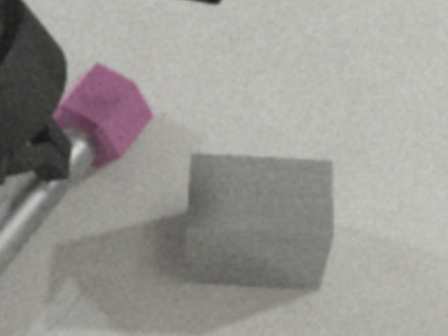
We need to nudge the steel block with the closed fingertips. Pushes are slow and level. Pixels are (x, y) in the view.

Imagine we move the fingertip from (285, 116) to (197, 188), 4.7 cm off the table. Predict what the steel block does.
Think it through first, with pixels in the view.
In the view, it goes mostly left.
The center of mass is at (256, 223). Projected to the push's height, it's at (259, 204).
The push's line passes above the center of mass.
Pushing left, above the center of mass, turns it counterclockwise.
Answer: It slides, and turns counterclockwise by about 30° (seen from above).
